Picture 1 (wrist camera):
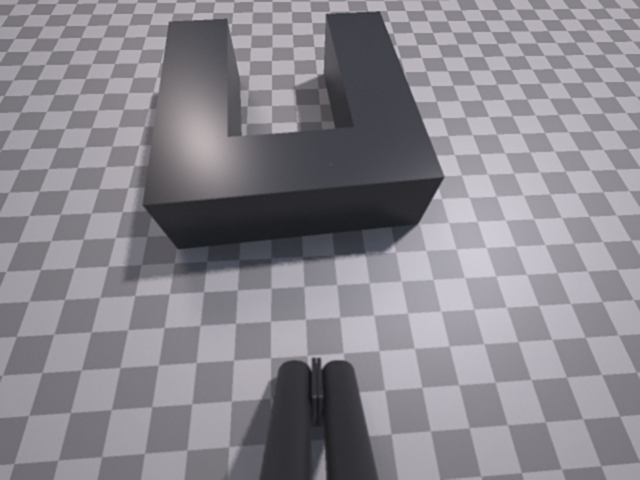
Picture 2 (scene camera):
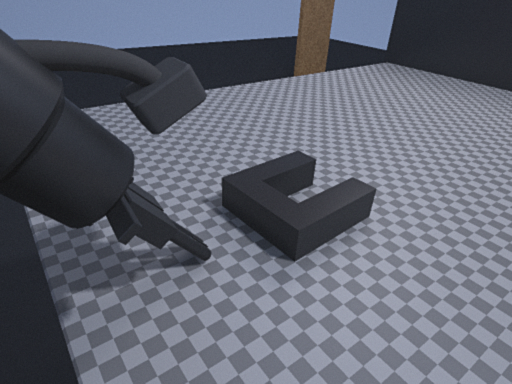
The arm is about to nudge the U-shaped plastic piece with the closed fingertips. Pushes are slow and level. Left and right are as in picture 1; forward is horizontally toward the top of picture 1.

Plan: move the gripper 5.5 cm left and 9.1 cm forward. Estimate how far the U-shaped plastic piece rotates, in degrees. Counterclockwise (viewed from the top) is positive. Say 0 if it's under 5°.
-31

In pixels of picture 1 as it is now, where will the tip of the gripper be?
(198, 160)

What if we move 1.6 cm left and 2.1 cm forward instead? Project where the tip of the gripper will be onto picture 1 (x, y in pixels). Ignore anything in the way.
(273, 308)
